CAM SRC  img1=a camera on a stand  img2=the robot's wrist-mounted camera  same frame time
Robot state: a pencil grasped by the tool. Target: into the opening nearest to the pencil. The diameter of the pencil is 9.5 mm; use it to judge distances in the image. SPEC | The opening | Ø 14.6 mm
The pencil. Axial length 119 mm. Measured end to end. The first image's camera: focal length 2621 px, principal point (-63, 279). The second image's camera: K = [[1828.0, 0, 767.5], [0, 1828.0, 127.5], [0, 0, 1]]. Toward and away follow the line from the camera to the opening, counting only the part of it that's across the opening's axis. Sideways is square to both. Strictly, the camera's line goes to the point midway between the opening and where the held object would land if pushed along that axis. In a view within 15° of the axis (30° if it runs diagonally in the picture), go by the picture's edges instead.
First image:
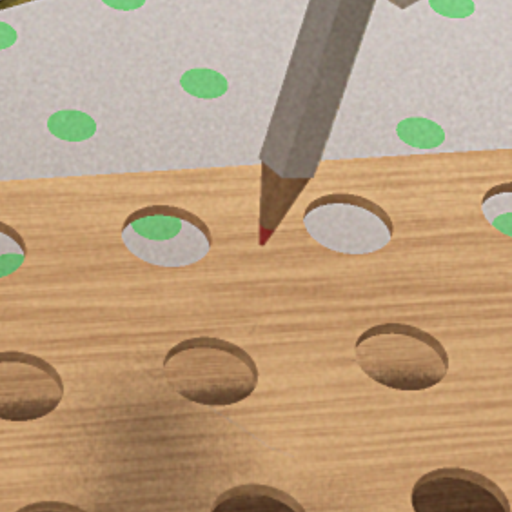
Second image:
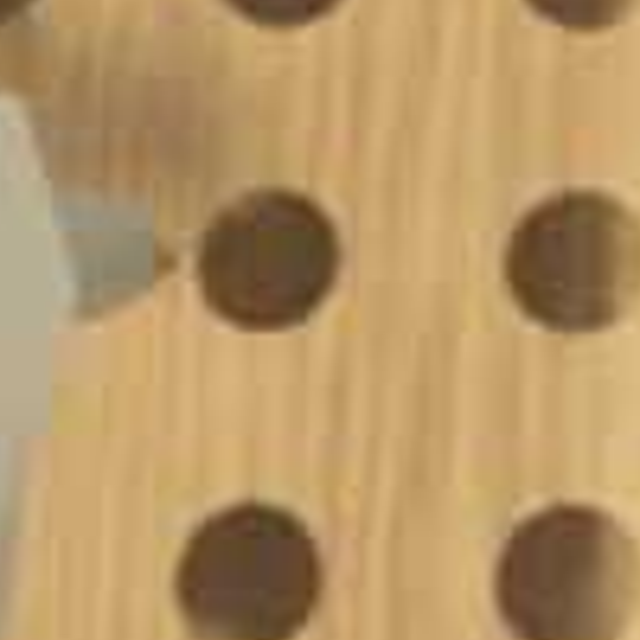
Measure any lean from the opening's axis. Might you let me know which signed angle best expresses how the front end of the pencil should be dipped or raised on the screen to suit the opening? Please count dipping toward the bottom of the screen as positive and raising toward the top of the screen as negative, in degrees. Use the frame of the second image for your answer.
+5°
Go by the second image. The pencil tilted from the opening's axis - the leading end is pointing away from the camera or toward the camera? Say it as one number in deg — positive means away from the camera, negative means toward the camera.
3
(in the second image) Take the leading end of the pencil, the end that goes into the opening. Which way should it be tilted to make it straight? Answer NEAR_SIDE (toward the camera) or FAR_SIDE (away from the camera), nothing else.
NEAR_SIDE
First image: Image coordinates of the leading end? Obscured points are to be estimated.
(261, 243)
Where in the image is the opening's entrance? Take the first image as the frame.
(210, 371)
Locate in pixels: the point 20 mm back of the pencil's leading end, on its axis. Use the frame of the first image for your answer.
(296, 139)
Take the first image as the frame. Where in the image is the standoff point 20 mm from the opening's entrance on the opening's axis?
(228, 276)
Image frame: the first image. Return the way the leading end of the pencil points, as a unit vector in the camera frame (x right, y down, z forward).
[-0.16, 0.73, 0.67]
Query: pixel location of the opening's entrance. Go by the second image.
(266, 258)
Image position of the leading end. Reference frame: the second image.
(172, 262)
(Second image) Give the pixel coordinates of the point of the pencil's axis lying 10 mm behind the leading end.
(131, 259)
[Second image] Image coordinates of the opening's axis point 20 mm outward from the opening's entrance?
(205, 228)
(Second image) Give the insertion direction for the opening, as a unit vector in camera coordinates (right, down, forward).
[0.00, 0.20, 0.98]
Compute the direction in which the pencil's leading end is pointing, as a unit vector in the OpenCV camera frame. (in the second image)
[-0.01, 0.10, 1.00]
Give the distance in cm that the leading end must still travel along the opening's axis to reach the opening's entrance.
2.68 cm
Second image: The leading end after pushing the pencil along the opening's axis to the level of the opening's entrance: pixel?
(259, 298)
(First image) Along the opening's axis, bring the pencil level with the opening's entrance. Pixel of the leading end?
(236, 371)
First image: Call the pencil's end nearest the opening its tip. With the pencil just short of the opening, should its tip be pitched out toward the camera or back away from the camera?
Back away from the camera
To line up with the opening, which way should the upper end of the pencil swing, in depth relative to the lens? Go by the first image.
Toward the lens
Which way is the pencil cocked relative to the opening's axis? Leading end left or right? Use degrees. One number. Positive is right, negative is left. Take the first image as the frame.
-5
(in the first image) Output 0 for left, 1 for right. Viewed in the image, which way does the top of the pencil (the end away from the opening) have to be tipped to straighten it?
0
